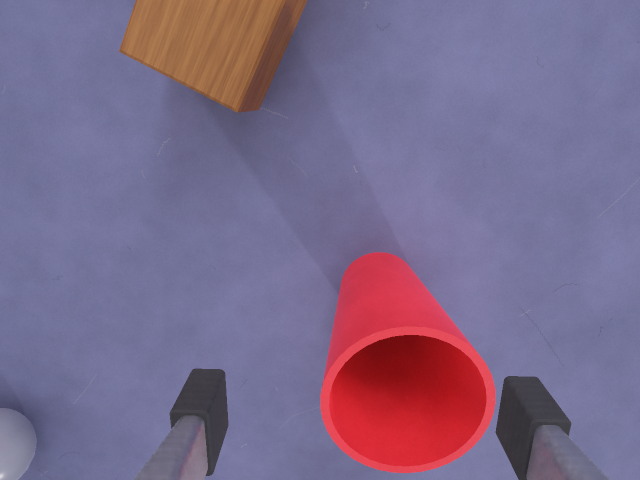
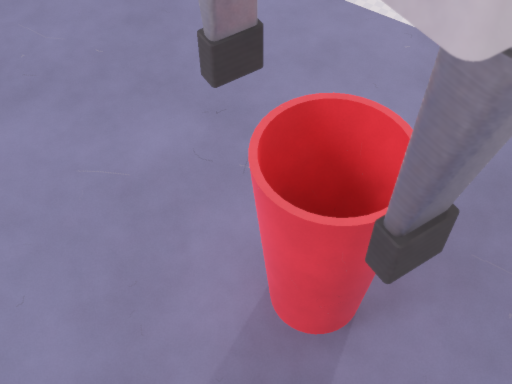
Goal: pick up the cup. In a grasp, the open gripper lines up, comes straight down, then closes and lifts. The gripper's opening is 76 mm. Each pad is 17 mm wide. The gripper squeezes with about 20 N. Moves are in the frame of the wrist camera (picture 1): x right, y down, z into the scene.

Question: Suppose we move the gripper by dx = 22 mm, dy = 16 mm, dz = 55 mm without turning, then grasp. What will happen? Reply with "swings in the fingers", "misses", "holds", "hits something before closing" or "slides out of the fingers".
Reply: holds

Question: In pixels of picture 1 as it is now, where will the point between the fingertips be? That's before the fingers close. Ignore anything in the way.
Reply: (403, 390)

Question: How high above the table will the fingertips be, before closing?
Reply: 106 mm
